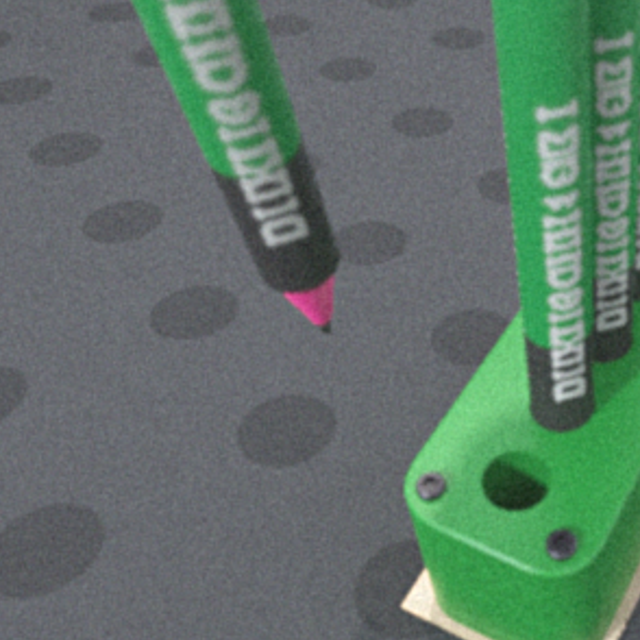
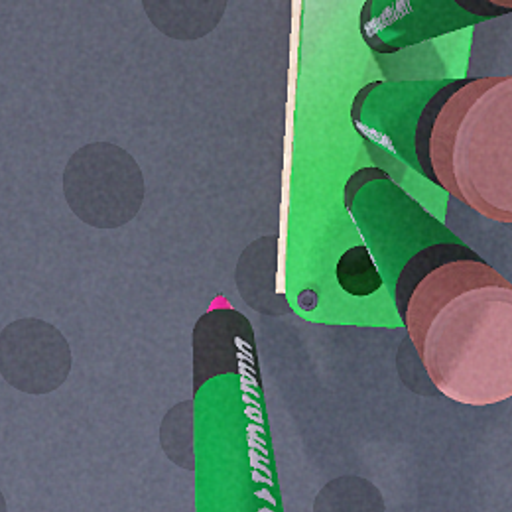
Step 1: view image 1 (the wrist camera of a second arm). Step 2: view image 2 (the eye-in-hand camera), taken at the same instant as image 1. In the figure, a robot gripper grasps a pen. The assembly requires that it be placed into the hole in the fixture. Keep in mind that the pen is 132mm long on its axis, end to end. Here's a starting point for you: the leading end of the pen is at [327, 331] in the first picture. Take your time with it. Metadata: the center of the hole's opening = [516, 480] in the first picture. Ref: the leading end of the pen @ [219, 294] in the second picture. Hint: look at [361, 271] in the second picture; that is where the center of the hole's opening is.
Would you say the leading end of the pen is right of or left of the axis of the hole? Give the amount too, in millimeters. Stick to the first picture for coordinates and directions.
Left, 23 mm
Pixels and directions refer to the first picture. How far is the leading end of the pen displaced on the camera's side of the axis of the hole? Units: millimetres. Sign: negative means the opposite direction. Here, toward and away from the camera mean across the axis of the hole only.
-19
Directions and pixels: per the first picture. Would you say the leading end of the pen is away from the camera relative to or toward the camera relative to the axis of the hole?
Away
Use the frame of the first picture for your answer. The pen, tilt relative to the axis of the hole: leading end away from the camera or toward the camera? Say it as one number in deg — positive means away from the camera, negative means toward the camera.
10.7
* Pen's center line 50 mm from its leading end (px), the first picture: [236, 101]
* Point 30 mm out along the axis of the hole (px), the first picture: [502, 363]
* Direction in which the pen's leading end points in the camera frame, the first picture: [-0.01, 0.57, 0.82]
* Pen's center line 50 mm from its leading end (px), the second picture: [231, 427]
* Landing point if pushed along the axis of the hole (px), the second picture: [227, 269]
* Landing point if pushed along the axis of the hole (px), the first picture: [356, 421]
